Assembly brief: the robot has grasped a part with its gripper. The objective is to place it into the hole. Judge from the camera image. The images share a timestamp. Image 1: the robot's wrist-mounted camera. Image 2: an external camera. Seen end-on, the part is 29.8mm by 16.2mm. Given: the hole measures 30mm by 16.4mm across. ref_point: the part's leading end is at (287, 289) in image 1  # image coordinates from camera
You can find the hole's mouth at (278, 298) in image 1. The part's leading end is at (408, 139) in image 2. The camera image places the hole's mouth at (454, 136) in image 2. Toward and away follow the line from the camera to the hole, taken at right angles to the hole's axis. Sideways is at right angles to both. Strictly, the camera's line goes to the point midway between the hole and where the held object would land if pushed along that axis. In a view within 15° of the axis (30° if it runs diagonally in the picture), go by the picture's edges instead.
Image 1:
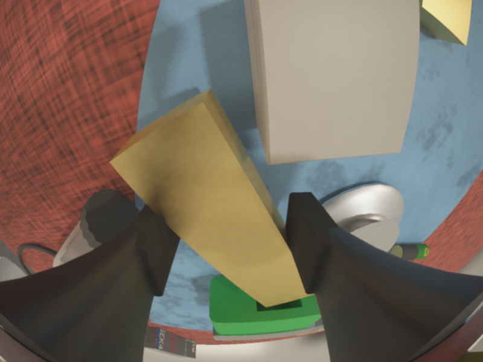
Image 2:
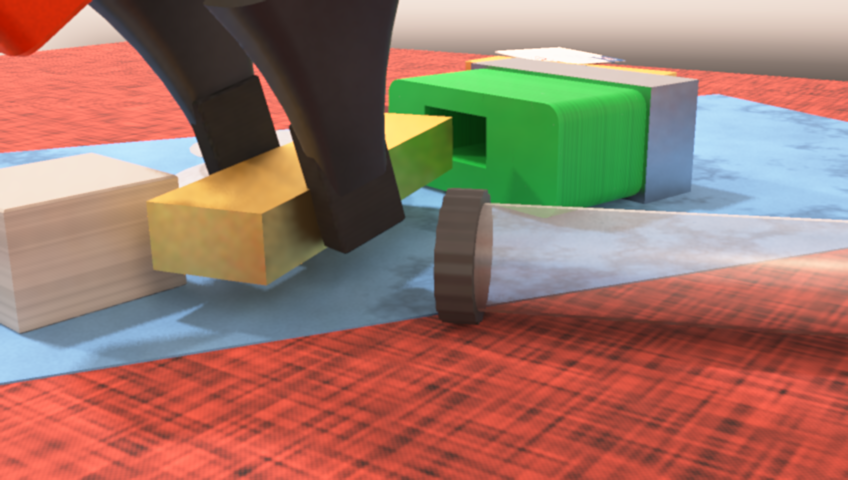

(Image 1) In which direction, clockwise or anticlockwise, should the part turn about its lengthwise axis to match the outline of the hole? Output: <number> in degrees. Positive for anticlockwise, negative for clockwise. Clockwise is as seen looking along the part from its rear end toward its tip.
0
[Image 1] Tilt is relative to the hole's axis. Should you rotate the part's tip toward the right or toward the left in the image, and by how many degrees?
Toward the left, 23°
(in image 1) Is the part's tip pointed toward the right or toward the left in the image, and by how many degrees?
Toward the right, 23°
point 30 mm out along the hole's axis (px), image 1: (287, 279)
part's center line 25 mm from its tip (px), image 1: (274, 273)
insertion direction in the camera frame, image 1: [-0.02, 0.80, 0.61]
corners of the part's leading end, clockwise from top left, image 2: (365, 111), (452, 117), (452, 168), (366, 161)
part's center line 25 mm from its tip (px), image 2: (374, 157)
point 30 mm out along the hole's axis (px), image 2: (381, 148)
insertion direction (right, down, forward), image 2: [0.77, -0.19, 0.61]
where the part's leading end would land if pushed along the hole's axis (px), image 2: (448, 132)
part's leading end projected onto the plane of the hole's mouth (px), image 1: (282, 299)
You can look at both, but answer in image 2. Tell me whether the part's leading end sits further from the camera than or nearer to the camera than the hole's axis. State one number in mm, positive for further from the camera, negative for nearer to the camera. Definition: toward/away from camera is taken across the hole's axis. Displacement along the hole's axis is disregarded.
+2.5
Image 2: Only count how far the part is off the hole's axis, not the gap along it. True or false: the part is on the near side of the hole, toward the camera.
False
